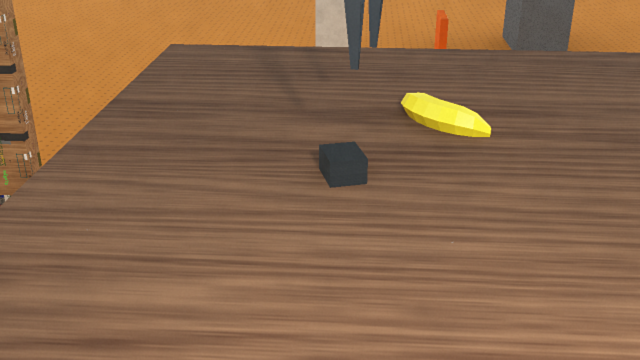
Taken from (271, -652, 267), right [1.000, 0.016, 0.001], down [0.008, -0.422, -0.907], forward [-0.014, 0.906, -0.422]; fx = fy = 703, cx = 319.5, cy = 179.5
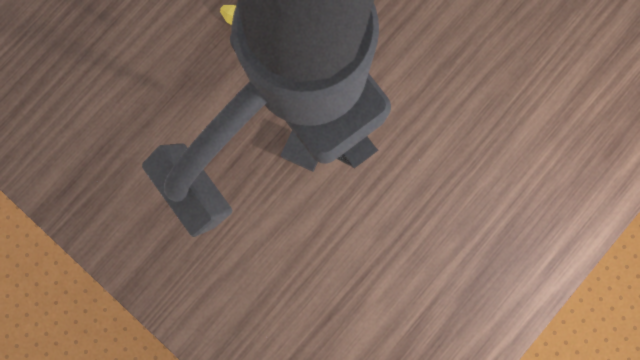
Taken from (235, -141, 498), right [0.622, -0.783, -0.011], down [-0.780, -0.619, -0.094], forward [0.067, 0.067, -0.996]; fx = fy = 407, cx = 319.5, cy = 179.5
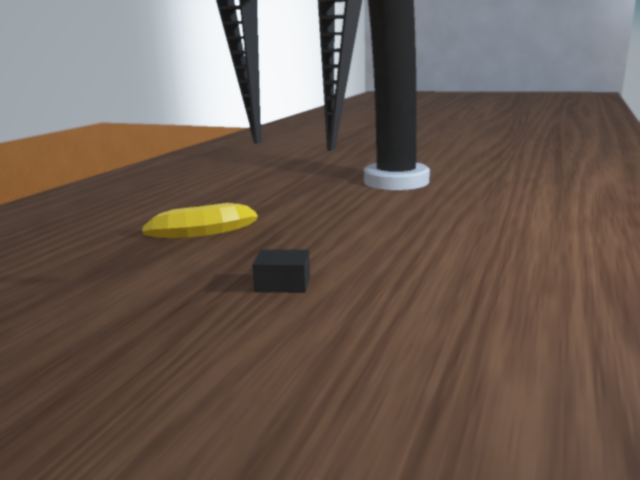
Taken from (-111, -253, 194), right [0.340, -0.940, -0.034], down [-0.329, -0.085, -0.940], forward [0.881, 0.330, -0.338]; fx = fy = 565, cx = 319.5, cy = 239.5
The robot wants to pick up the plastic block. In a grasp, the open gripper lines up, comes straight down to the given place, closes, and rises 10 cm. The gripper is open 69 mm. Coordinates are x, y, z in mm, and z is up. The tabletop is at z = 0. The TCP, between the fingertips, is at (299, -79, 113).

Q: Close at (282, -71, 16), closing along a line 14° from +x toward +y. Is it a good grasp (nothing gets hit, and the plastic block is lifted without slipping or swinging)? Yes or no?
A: Yes
